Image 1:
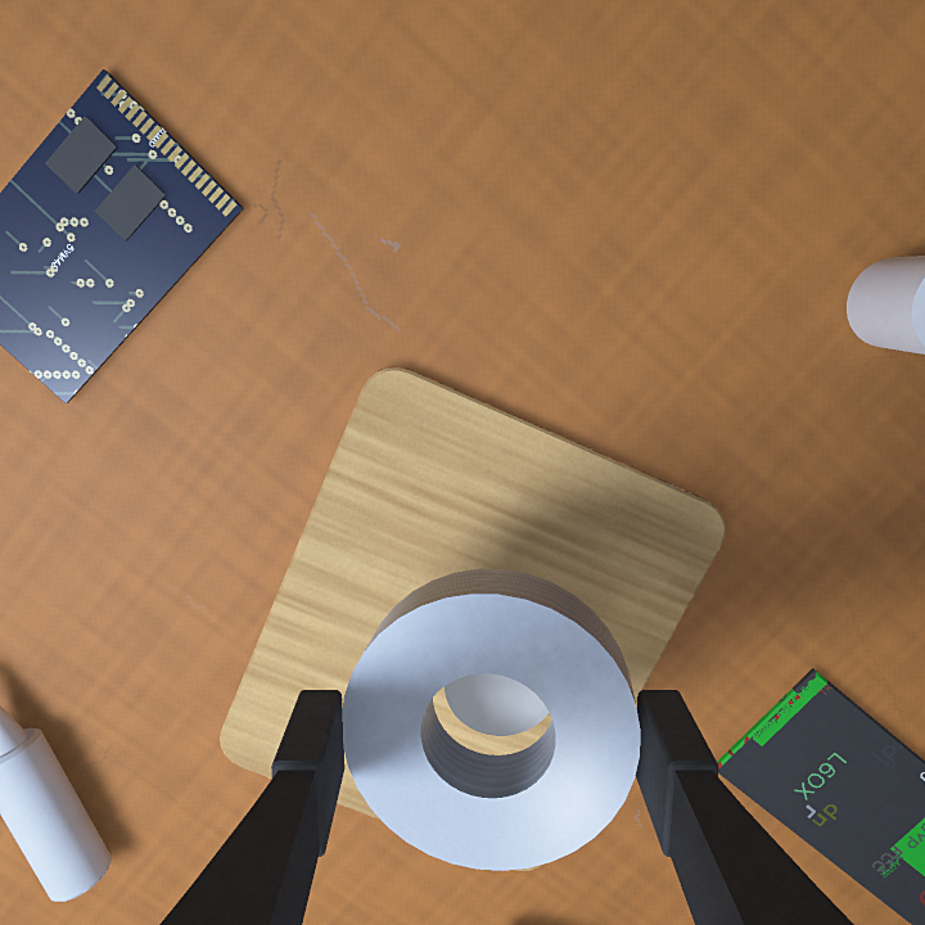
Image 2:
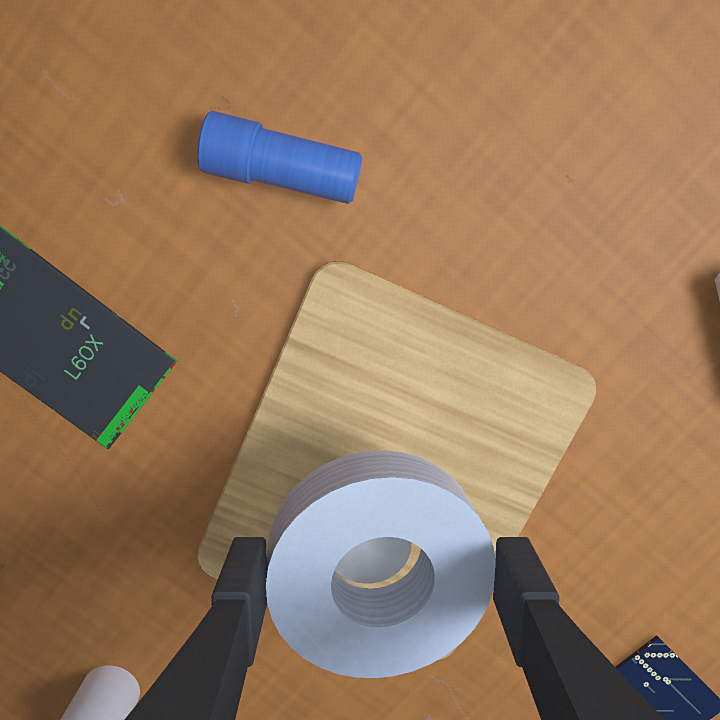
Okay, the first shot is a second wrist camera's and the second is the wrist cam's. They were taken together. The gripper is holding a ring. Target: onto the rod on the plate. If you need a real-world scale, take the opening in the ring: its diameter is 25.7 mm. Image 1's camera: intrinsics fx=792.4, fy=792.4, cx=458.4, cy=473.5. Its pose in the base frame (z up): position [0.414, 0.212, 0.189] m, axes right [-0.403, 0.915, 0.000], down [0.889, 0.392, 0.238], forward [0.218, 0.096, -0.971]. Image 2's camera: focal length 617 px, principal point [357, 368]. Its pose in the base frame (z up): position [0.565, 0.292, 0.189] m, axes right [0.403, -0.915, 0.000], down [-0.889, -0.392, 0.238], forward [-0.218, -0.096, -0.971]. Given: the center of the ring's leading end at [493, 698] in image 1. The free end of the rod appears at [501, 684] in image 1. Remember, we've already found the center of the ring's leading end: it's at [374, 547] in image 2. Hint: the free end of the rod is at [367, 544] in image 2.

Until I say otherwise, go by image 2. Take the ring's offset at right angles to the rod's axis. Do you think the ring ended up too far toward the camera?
Yes
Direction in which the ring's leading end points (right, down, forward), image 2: [-0.12, -0.29, 0.95]
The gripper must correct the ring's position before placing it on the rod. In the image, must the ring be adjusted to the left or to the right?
To the left
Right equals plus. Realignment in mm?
-1.9 mm
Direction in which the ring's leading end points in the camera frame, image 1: [0.12, -0.19, 0.98]
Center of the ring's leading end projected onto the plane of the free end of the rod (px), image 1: [492, 689]
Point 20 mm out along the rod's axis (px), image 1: [507, 737]
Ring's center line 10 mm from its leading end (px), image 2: [379, 569]
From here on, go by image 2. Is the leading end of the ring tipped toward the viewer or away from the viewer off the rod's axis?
Toward
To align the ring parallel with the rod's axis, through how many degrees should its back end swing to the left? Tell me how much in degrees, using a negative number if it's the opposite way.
7
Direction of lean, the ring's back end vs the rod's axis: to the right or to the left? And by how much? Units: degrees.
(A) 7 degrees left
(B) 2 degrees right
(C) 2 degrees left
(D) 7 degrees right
D
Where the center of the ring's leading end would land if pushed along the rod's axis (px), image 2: [373, 540]
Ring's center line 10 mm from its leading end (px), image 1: [489, 722]
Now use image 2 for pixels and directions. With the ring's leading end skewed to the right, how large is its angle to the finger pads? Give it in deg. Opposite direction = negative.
-7
